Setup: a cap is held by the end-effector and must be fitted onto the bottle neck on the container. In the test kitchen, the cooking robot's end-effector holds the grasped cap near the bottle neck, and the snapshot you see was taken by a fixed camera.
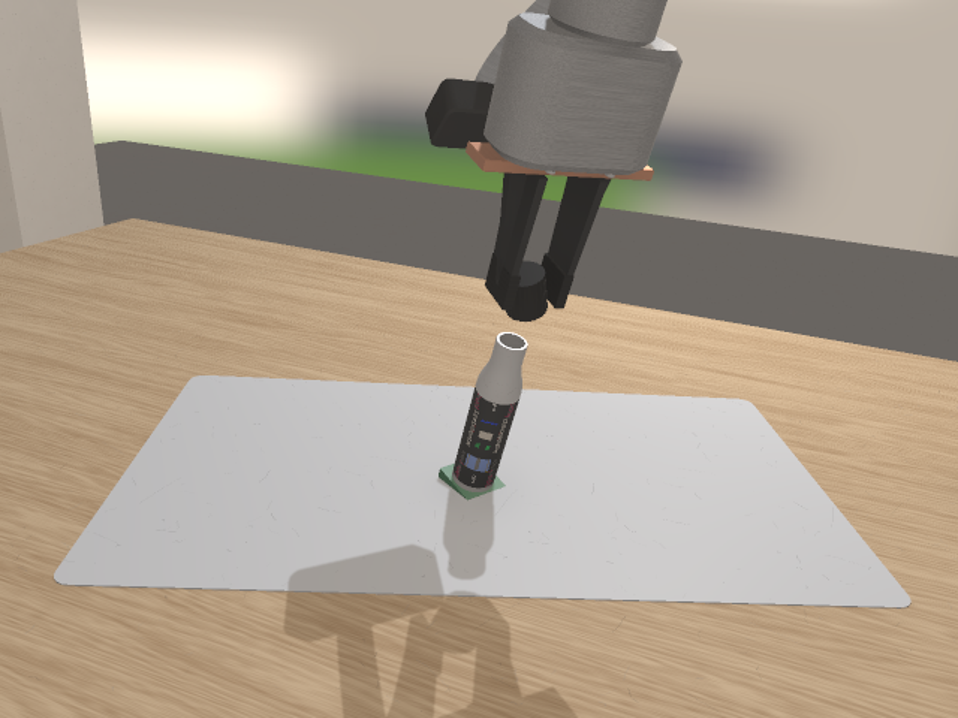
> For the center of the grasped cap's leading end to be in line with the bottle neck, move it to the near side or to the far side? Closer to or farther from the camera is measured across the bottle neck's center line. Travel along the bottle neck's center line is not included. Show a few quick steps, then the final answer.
Leading end at (526, 308), bottle neck at (512, 341)
Gap along the axis ≈ 26.4 mm
Pushed straight on, it lands at (515, 346)
Its miss has a component of 3.9 px to the near side
Scale that way ≈ 0.88 px/mm
Offset = 3.9 / 0.88 = 4.4 mm
Answer: Far side
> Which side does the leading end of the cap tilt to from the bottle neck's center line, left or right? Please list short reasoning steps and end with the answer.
Leading end at (526, 308)
20 mm back along its center line: (524, 280)
If it were straight, that would be at (535, 278)
The difference has a component of 10.3 px left
At about 1.8 px/mm, that's 10.3 / 1.8 = 5.7 mm
Its rear end leans asin(5.7 / 20) = 17° that way, so its leading end points right
Answer: Right
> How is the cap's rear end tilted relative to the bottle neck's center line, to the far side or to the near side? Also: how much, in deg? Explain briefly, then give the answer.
Leading end at (526, 308)
20 mm back along its center line: (524, 280)
If it were straight, that would be at (535, 278)
The difference has a component of 3.1 px to the near side
At about 0.82 px/mm, that's 3.1 / 0.82 = 3.8 mm
Its rear end leans asin(3.8 / 20) = 11° that way, so its leading end points to the far side
Answer: 11 deg to the near side
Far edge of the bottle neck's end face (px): (514, 333)
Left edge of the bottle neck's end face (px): (496, 336)
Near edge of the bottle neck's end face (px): (509, 349)
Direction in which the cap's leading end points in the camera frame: [0.11, 0.74, 0.67]
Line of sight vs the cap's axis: 52 deg
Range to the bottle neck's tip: 47.0 cm
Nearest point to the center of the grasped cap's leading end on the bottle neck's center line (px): (522, 303)
